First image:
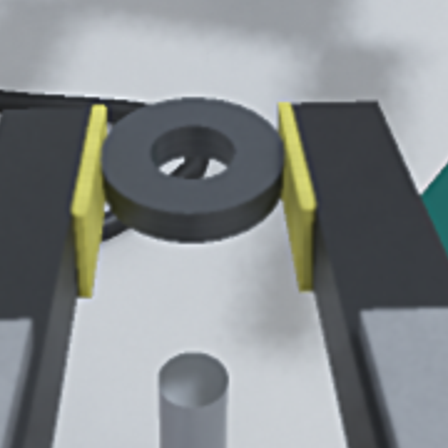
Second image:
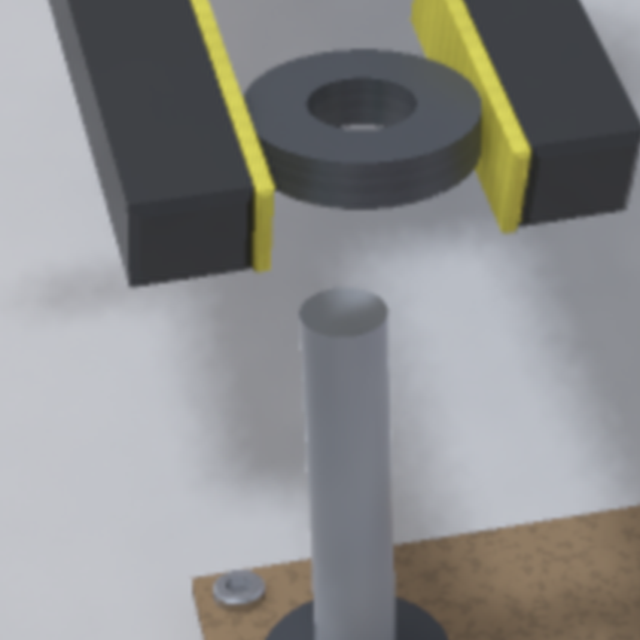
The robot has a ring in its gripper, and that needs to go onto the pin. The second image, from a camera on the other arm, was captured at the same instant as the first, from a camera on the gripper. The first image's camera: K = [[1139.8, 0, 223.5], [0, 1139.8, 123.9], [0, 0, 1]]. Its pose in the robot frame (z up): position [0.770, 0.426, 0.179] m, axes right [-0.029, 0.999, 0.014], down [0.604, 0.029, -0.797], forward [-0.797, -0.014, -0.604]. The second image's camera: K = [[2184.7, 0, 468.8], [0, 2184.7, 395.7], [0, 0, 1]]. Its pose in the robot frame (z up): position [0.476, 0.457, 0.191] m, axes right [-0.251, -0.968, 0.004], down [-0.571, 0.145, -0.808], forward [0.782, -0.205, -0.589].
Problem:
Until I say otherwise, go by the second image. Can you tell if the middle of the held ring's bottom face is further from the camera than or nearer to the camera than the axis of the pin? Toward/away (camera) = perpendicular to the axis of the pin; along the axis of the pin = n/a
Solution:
nearer

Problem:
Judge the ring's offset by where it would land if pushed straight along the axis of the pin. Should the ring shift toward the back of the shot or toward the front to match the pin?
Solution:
Toward the back

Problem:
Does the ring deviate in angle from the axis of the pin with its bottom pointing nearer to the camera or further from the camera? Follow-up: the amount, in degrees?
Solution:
nearer, 1°

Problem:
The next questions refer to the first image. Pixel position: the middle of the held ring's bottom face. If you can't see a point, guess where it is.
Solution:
(193, 183)

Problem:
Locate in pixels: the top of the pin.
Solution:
(193, 379)

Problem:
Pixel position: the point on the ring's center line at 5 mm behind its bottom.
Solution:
(192, 152)

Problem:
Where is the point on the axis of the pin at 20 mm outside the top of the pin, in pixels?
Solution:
(192, 272)

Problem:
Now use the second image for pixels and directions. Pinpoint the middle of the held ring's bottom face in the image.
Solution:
(362, 151)

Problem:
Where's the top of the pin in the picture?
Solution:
(343, 312)

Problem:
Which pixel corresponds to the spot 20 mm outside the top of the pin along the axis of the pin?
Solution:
(337, 149)

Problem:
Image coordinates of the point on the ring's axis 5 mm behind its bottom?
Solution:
(361, 105)

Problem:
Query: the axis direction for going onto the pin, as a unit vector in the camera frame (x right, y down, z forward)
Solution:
[0.00, 0.81, 0.59]

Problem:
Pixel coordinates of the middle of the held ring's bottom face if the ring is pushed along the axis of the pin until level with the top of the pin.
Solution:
(368, 365)

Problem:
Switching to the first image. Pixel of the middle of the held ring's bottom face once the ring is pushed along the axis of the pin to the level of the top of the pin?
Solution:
(193, 321)
